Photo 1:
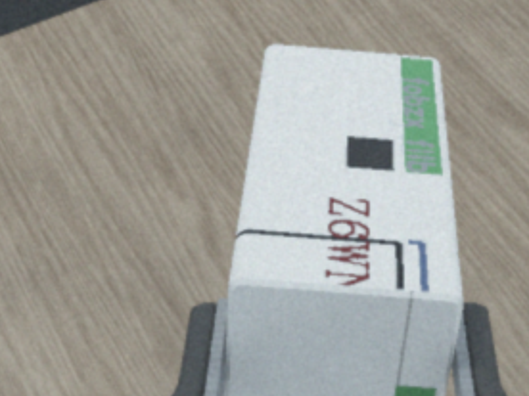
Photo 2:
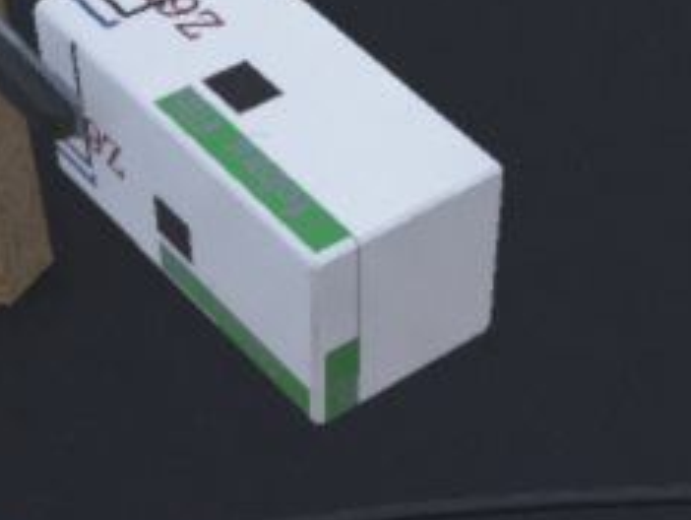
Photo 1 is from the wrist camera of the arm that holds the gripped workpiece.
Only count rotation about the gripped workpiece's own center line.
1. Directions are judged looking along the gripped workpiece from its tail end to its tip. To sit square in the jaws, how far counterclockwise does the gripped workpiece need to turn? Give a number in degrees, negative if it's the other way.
+5
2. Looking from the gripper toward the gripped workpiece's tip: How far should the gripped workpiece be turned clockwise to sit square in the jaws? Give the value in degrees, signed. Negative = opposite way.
-5
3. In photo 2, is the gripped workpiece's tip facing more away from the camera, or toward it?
Toward
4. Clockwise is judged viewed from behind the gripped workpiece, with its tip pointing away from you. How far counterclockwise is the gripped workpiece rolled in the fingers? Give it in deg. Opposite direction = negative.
-5
